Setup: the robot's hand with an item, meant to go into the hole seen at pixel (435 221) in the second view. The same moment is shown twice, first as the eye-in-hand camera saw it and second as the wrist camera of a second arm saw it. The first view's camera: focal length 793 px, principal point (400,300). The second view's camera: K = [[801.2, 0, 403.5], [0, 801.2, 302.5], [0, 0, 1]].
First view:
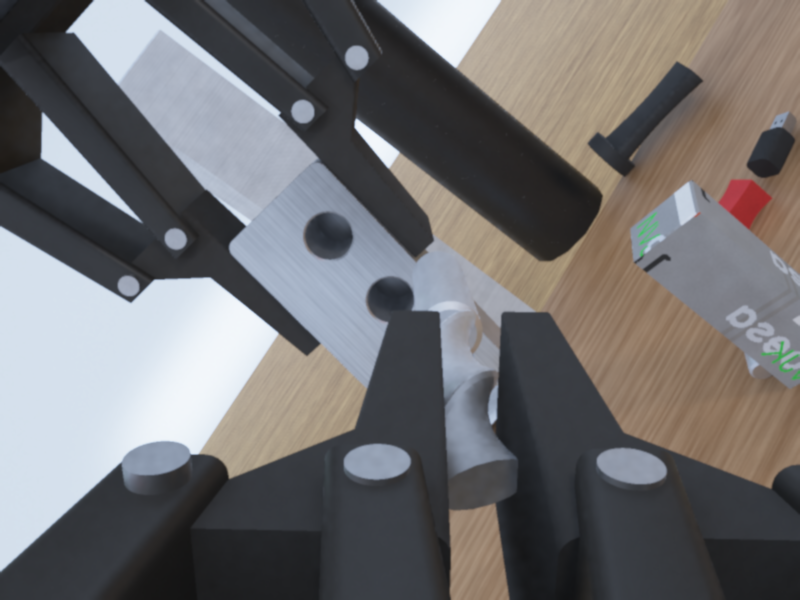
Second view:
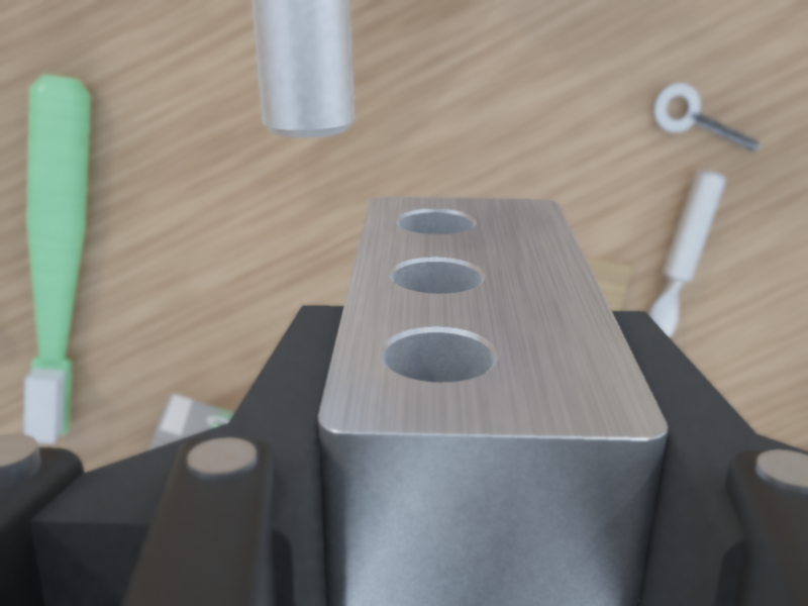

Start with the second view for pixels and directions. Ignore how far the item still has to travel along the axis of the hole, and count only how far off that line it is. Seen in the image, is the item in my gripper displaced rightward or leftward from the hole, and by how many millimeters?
Leftward, 15.0 mm
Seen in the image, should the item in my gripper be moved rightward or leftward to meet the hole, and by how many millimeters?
Rightward, 15.0 mm
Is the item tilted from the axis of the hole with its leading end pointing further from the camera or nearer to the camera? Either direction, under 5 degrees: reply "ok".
ok
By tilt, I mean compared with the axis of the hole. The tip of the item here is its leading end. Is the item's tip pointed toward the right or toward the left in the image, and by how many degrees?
Toward the right, 2°
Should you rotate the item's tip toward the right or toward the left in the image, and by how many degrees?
Toward the left, 2°
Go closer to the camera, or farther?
Farther.
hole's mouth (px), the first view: (450,361)
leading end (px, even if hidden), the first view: (437,274)
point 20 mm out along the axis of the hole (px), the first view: (453,397)
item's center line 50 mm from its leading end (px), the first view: (457,365)
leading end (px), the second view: (309,130)
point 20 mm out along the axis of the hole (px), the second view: (439,70)
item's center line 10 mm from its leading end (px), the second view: (303,31)
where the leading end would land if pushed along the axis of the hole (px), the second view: (315,274)
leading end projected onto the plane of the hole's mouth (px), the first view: (436,255)
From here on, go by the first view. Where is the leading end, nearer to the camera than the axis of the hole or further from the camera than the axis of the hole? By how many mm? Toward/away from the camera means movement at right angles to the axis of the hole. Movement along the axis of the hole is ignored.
nearer, 24.2 mm
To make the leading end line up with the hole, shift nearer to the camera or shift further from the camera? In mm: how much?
further, 24.2 mm
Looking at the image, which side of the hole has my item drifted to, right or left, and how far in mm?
Left, 1.2 mm
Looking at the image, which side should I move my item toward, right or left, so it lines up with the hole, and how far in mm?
Right, 1.2 mm
